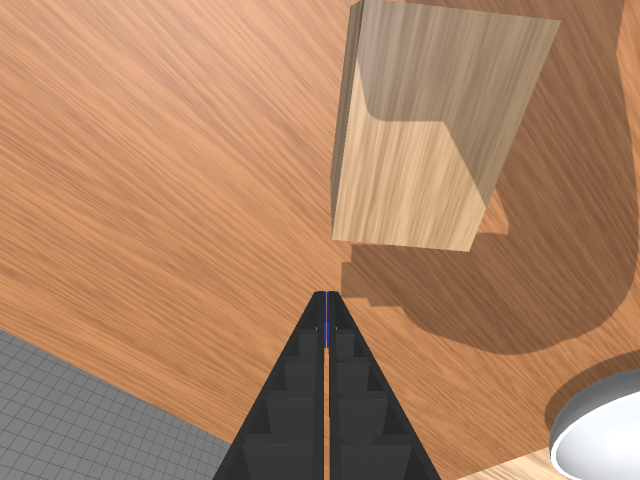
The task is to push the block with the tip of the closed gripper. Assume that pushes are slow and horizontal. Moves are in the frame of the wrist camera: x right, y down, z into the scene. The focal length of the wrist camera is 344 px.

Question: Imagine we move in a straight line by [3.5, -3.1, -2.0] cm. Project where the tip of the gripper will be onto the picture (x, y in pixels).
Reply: [433, 220]

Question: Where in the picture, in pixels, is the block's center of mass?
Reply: [407, 124]

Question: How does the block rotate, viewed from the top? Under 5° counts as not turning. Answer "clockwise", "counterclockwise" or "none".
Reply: counterclockwise
